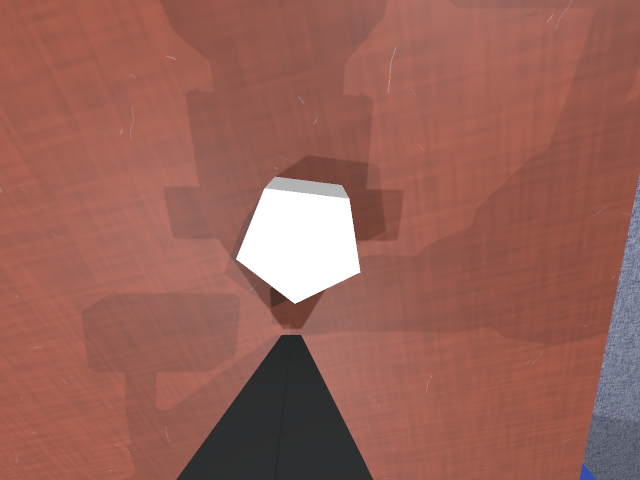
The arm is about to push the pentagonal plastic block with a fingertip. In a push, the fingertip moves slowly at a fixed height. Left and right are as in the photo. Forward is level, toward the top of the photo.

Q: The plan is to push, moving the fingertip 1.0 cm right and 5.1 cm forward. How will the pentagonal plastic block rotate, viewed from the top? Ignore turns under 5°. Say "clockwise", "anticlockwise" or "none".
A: none

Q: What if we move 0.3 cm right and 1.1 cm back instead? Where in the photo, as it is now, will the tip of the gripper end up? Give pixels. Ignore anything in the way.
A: (298, 357)

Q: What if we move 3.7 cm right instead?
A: (363, 338)
